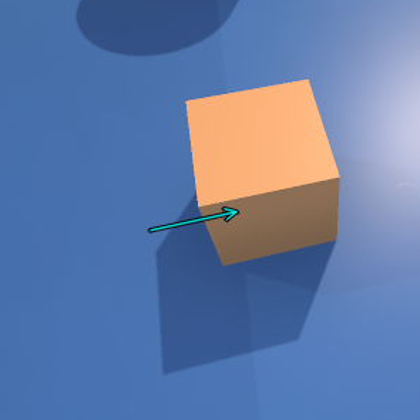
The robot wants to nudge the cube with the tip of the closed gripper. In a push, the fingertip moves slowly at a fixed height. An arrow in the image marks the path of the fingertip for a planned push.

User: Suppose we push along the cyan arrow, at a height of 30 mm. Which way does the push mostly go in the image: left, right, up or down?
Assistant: right

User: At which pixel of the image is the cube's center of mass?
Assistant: (265, 173)

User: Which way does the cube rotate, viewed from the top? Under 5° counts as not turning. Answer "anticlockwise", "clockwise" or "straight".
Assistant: anticlockwise
